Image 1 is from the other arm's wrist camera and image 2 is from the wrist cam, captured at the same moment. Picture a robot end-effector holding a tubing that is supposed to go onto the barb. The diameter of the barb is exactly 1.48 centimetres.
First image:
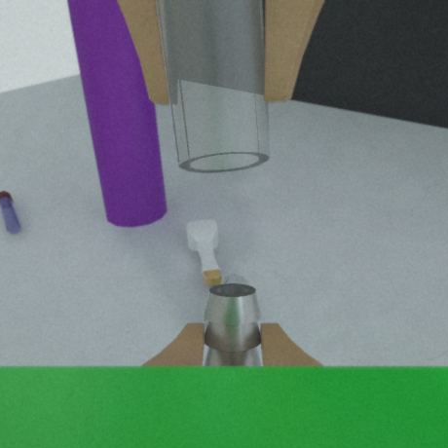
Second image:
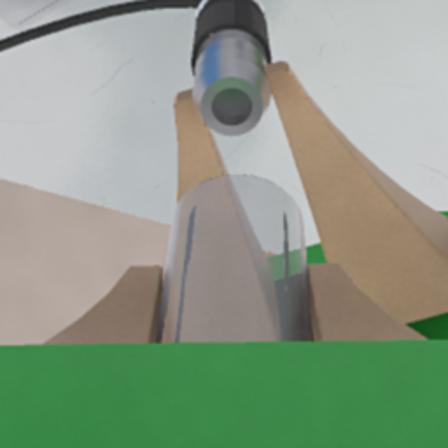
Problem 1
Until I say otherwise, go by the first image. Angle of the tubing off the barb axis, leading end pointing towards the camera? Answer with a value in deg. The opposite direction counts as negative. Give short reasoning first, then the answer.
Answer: If it were straight, the tubing would be seen about 87° from end-on
It's seen about 78° from end-on
Its tail end leans 87 - 78 = 9° nearer to the camera, so its leading end points further from the camera
Final answer: -9

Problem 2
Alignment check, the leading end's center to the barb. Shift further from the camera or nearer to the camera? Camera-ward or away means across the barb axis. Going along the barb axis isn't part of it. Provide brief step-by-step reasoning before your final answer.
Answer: The first image: leading end at (224, 161), barb at (232, 290)
The second image: leading end at (237, 227), barb at (231, 107)
Let g be the gap along the axis, d the offset away from the first image's camera, and s the offset to the right in the first image
s ≈ -1.8 mm
In the first image it looks 27.9 mm out along the axis: 0.96 g + 0.29 d = 27.9
In the second image it looks 18.5 mm out along the axis: 0.34 g - 0.89 d - 0.29 s = 18.5
Solving: g = 31.5 mm, d = -8.2 mm
Final answer: Further

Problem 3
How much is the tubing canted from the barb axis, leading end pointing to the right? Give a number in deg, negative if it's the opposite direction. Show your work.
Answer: Leading end at (224, 161)
30 mm back along its center line: (209, 7)
If it were straight, that would be at (223, 10)
The difference has a component of 13.4 px to the left
At about 5.05 px/mm, that's 13.4 / 5.05 = 2.7 mm
Its tail end leans asin(2.7 / 30) = 5° that way, so its leading end points to the right
Final answer: 5

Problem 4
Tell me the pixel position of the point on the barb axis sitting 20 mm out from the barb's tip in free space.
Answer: (232, 209)

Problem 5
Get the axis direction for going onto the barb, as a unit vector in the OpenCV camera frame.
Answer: [0.00, 0.97, 0.24]

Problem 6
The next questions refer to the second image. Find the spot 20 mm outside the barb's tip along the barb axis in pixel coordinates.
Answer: (232, 148)

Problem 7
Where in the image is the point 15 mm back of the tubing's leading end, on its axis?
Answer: (235, 293)

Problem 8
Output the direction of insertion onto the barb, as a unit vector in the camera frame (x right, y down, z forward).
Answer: [-0.02, -0.37, 0.93]

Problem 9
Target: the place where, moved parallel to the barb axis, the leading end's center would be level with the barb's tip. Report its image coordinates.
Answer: (236, 148)

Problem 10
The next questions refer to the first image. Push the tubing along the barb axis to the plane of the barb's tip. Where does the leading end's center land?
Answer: (224, 300)

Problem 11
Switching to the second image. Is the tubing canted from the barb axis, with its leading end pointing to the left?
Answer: No

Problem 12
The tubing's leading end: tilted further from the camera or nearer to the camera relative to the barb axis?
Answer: Nearer
